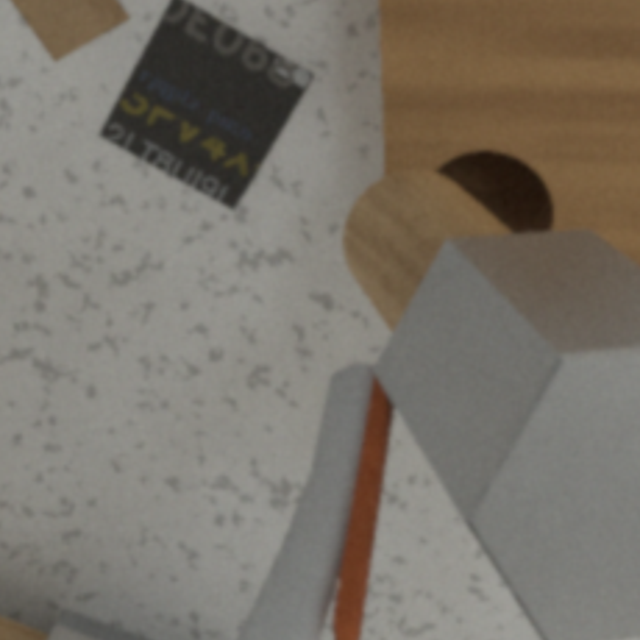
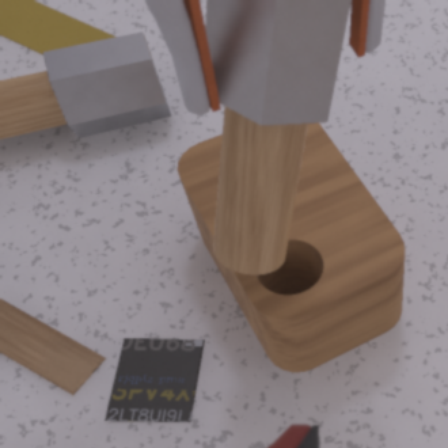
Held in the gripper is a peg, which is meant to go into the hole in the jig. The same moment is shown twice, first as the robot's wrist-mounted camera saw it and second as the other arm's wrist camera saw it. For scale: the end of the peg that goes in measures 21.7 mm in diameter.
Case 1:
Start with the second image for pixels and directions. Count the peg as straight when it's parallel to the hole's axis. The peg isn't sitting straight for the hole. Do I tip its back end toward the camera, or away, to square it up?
Toward
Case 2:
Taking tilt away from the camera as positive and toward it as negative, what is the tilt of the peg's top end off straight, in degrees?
+12°
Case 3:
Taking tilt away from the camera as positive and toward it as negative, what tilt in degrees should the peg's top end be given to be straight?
-12°
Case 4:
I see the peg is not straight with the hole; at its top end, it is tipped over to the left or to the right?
It is tipped to the right.
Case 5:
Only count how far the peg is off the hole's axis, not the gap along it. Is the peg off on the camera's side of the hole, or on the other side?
the camera's side
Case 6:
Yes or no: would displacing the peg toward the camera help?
No
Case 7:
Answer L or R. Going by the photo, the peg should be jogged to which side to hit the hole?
R
